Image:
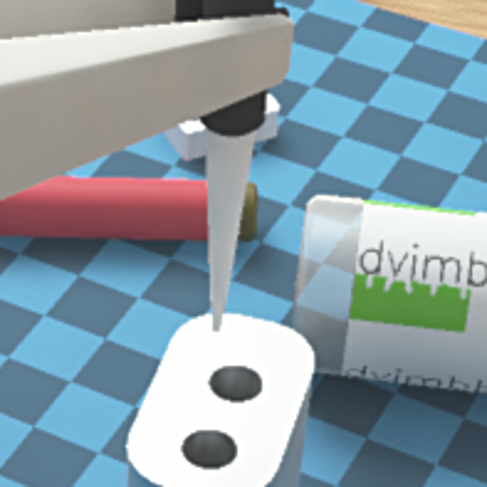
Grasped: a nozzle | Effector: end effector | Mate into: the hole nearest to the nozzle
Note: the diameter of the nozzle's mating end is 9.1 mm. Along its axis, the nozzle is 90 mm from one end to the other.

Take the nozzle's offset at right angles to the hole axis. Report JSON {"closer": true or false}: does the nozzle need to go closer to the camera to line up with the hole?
{"closer": false}
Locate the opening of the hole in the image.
[235, 383]
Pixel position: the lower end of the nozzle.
[216, 329]
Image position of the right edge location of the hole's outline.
[263, 385]
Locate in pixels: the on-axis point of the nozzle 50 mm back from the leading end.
[231, 114]
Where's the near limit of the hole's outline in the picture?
[234, 403]
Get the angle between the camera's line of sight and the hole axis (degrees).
46 degrees
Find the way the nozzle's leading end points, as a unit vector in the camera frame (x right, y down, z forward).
[0.00, 0.69, 0.72]
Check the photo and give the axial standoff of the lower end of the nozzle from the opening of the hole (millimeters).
15.6 mm
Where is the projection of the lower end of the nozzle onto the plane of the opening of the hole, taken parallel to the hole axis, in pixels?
[212, 388]
